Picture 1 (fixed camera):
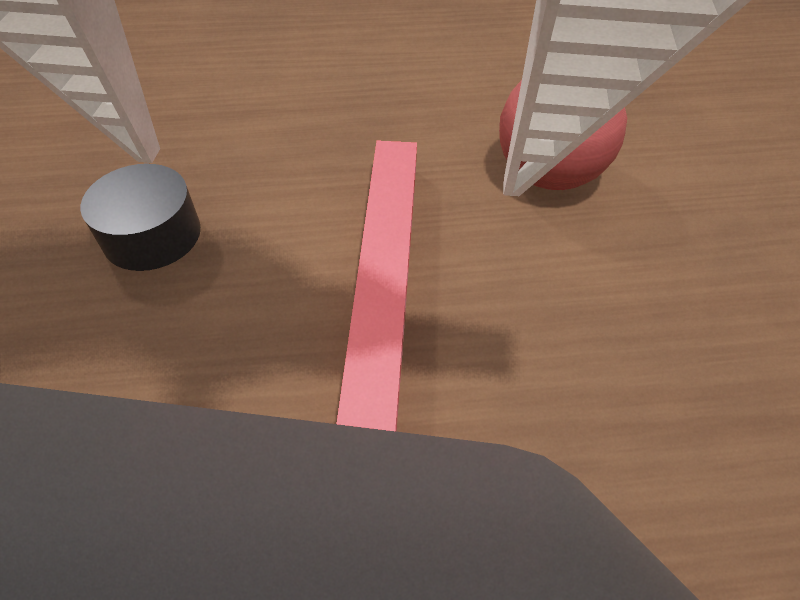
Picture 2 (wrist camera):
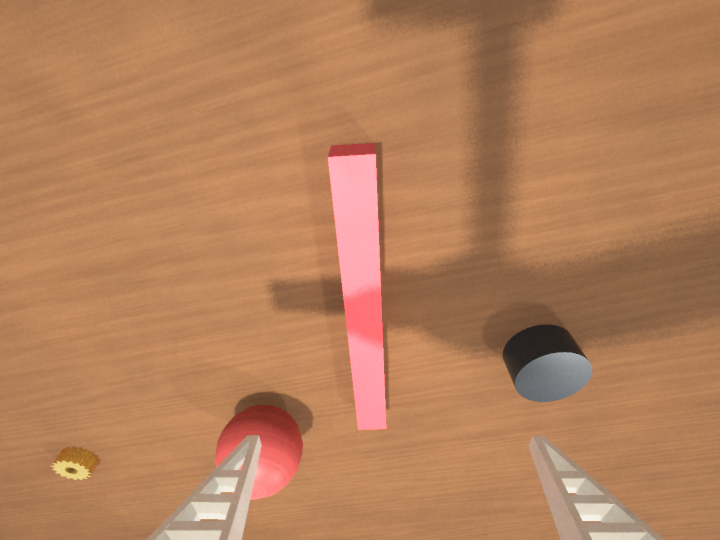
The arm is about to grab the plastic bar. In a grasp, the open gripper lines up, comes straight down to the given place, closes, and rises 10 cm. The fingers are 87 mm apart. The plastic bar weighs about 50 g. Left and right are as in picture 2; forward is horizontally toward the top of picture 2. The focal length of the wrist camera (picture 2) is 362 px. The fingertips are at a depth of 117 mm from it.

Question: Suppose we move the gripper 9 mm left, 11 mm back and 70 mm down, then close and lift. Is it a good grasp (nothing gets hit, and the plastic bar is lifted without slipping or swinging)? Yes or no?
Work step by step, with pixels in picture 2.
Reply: Open fingertips: (277, 321) and (451, 321)
Their height above the table: 20 mm
Way in: clear.
Between the pads: nothing. They close 3 mm short of it.
Answer: No

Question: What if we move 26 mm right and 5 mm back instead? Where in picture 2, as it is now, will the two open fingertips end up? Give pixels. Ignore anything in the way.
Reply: (340, 449) and (606, 449)

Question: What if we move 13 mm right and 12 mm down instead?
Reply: (306, 407) and (554, 407)
